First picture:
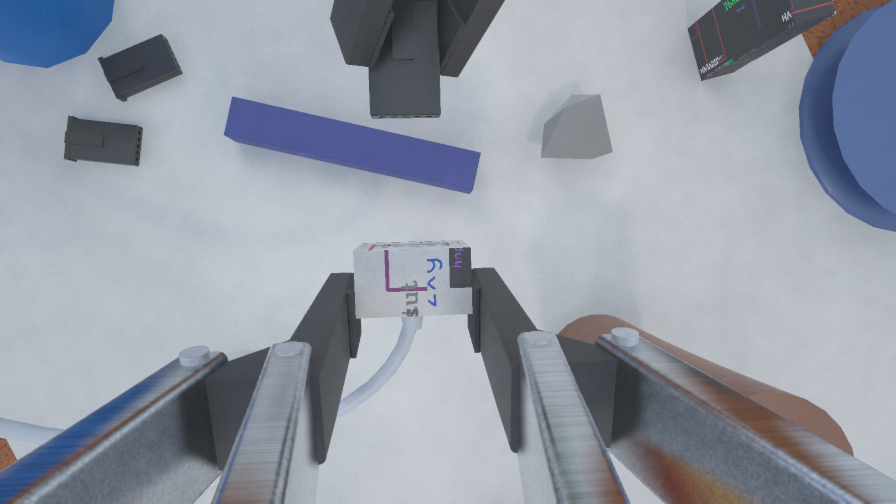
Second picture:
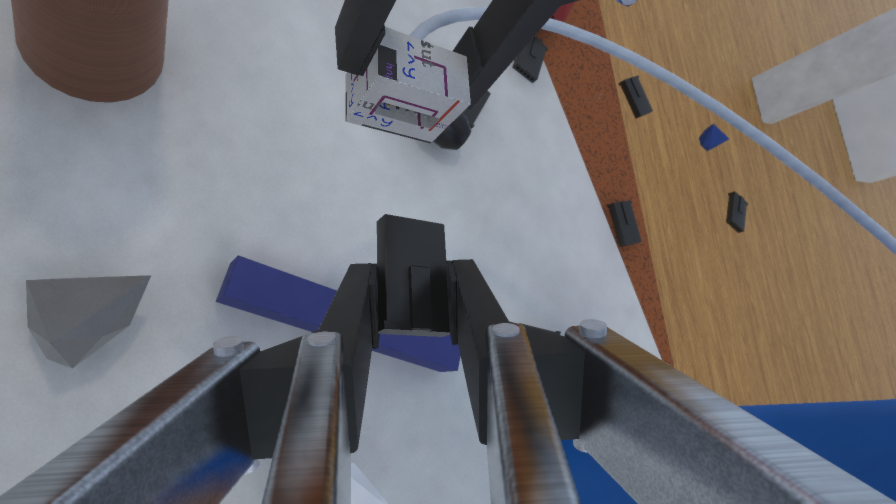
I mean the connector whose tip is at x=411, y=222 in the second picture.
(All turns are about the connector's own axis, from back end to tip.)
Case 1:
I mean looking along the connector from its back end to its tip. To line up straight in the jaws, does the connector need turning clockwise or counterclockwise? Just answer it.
counterclockwise

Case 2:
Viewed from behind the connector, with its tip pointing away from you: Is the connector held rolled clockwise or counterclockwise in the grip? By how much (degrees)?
clockwise, 28°
